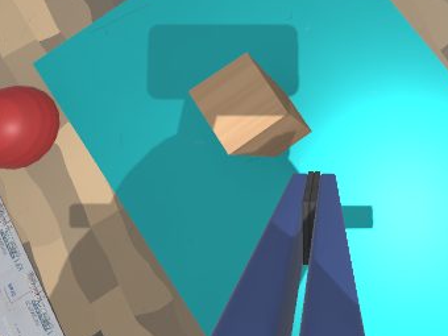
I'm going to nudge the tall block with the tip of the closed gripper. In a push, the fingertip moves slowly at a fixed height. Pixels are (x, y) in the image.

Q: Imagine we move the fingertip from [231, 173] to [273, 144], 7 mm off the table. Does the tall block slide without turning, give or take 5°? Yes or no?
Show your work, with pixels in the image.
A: In the image, it goes mostly right.
The center of mass is at [264, 116]. Projected to the push's height, it's at [279, 124].
The push's line passes below the center of mass.
Pushing right, below the center of mass, turns it counterclockwise.
Answer: No
